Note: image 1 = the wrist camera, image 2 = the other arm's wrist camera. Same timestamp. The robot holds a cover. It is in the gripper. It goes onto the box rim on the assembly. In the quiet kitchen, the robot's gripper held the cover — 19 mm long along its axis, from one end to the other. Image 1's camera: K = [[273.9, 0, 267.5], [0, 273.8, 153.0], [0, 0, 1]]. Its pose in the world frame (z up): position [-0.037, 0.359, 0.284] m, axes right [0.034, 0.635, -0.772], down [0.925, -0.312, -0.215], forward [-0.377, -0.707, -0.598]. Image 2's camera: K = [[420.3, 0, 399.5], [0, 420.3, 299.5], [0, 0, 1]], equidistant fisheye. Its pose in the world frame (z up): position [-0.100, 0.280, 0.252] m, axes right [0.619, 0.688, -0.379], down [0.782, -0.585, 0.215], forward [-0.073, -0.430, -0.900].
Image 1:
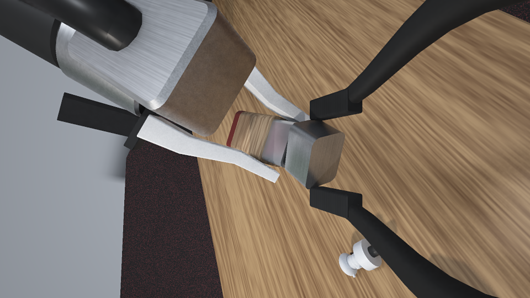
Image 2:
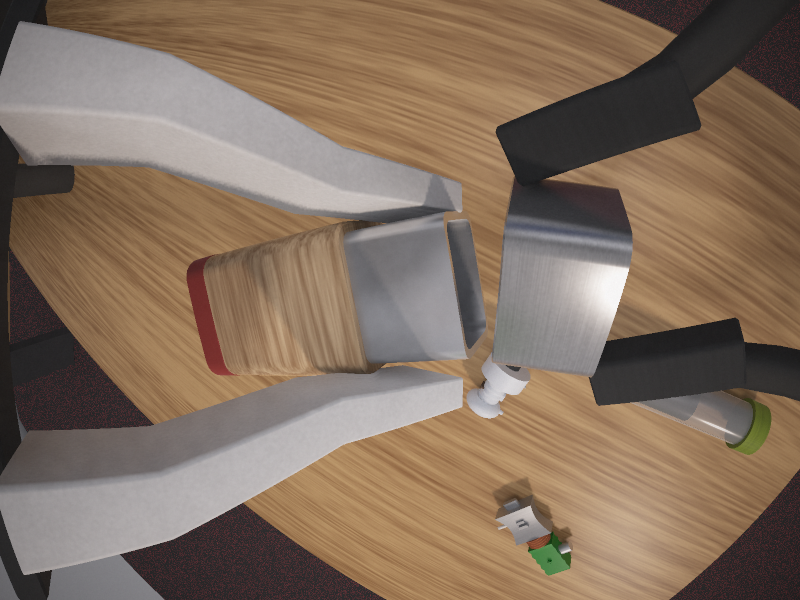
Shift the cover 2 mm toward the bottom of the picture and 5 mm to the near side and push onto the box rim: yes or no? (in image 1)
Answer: No. That move goes the wrong way. Tilt the cover's back end 16° toward the top of the picture and 6° to the near side, pivoting on its leading end. Roll it 27° clockwise, as seen from its back end. Shift the cover 2 mm toward the bottom of the picture and 5 mm to the far side. Then guide it straight on.

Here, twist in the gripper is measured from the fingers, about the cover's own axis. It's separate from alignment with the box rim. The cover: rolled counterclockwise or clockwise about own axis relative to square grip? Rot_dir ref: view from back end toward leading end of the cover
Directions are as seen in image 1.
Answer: Counterclockwise

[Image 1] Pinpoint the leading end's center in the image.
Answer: (302, 145)

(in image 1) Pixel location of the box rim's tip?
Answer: (298, 147)

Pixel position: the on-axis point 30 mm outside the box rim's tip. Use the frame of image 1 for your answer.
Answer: (336, 158)

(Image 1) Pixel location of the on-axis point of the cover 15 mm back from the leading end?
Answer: (320, 158)

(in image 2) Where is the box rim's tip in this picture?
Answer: (468, 280)

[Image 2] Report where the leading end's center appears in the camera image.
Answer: (504, 270)

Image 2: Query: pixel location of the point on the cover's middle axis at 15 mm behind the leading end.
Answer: (586, 281)

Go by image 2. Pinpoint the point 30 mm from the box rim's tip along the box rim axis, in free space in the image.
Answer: (623, 261)

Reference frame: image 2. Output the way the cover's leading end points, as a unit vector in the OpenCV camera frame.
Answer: [-0.95, -0.13, 0.28]

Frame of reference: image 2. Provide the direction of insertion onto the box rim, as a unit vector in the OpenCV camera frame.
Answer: [-0.89, 0.10, 0.43]

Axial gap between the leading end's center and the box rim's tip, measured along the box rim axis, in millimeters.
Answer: 8 mm

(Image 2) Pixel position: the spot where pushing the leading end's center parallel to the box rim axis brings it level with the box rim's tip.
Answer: (460, 276)

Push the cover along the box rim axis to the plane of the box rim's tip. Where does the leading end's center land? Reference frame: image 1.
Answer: (293, 143)

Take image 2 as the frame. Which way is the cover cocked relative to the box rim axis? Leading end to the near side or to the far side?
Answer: Near side

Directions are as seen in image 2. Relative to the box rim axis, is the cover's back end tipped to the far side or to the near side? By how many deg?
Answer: Far side, 9°

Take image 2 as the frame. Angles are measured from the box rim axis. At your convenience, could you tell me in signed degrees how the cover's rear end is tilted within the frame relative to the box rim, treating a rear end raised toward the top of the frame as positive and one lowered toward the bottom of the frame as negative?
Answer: -14°

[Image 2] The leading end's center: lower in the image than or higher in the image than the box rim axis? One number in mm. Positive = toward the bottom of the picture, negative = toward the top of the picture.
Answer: -1

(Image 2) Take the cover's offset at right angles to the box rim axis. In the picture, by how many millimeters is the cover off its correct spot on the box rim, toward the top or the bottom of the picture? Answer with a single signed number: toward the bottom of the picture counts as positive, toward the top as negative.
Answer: -1 mm
